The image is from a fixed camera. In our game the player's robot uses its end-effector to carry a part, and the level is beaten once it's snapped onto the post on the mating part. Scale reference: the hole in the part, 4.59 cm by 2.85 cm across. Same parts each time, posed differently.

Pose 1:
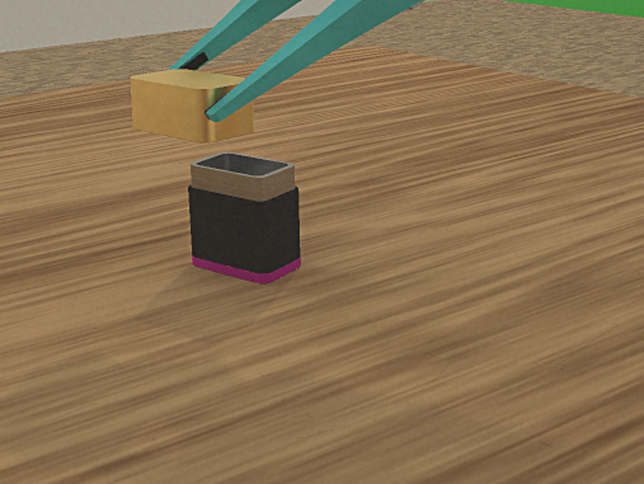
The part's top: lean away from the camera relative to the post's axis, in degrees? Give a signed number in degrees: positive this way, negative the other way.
2
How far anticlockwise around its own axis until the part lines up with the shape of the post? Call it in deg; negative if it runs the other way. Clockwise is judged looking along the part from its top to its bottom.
5
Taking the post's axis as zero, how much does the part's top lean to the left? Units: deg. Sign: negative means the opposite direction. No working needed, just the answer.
-1
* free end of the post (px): (242, 164)
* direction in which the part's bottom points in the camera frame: [0.00, 0.95, 0.31]

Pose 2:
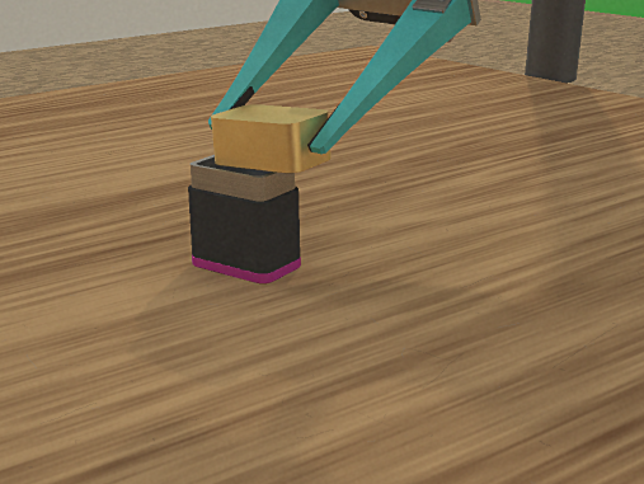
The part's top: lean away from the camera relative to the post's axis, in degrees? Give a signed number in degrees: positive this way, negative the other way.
2
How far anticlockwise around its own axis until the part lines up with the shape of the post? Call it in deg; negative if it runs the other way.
0
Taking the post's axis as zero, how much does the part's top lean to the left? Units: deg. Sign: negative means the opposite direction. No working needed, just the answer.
2
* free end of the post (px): (242, 164)
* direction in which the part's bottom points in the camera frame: [0.07, 0.95, 0.30]

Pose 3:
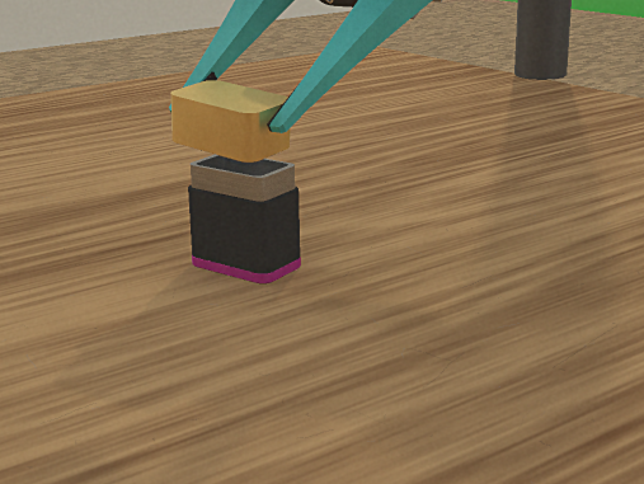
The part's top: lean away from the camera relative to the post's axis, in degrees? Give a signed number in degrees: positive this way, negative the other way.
-4
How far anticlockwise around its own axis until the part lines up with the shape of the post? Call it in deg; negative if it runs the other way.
0
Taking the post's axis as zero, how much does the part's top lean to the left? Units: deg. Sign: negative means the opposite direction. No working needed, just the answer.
-3
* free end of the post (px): (242, 164)
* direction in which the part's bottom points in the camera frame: [-0.03, 0.91, 0.40]
